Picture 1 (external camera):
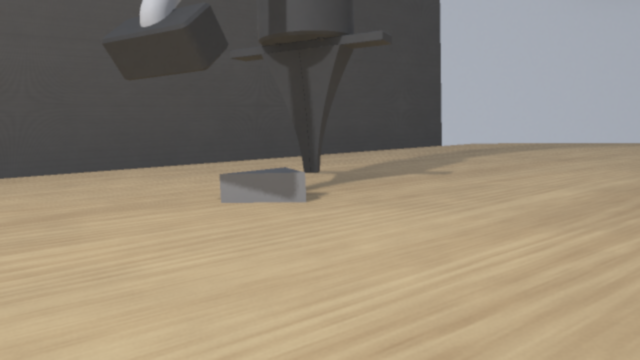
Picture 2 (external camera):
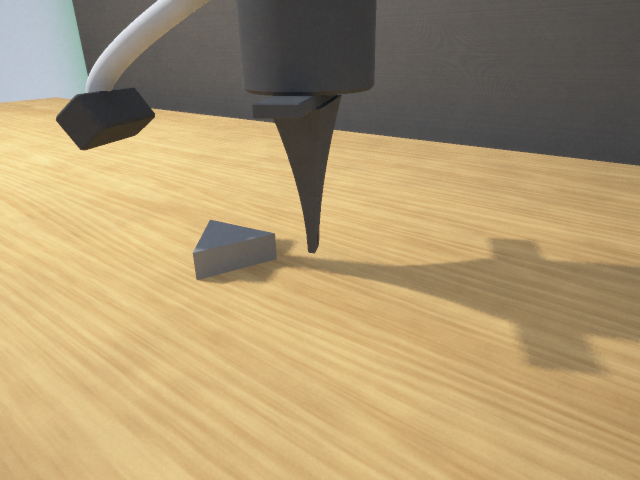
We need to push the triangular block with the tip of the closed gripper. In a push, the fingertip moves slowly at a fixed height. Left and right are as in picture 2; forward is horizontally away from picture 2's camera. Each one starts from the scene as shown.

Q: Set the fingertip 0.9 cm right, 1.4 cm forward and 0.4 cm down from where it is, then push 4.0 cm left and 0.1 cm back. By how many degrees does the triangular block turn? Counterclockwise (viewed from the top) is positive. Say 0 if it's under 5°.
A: 0

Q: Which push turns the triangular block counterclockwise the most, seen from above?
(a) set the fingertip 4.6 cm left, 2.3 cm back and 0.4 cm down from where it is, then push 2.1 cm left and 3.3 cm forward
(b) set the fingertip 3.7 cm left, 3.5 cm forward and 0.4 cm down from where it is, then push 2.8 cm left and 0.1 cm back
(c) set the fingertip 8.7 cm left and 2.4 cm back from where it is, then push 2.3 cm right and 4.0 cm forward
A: (b)

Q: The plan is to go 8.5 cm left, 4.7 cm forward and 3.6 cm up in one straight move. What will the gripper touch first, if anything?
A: Nothing

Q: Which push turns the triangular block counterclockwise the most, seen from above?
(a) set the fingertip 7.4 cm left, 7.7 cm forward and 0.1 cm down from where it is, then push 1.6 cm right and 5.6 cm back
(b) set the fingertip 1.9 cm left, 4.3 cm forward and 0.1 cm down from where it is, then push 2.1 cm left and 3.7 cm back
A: (a)

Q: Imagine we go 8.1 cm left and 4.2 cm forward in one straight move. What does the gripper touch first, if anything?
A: The triangular block
